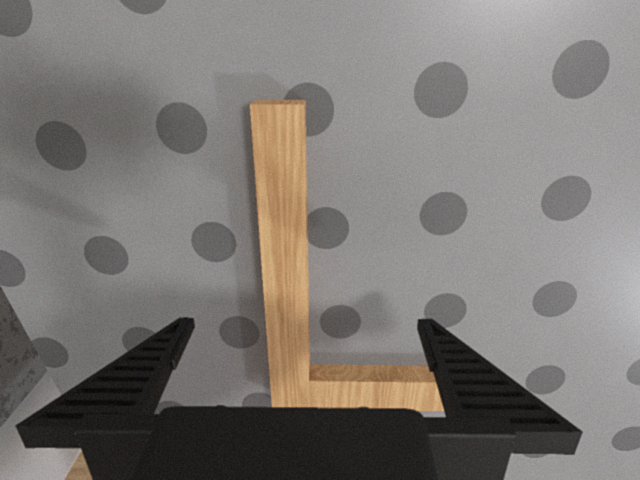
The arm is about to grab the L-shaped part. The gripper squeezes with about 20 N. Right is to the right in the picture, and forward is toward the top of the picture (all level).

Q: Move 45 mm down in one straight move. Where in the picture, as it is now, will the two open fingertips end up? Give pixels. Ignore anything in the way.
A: (222, 263) and (399, 263)

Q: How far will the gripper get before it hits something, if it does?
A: About 35 mm

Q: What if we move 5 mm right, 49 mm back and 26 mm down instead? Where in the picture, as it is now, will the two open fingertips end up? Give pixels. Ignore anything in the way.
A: (234, 372) and (407, 374)

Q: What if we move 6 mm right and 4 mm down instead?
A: (213, 317) and (431, 318)
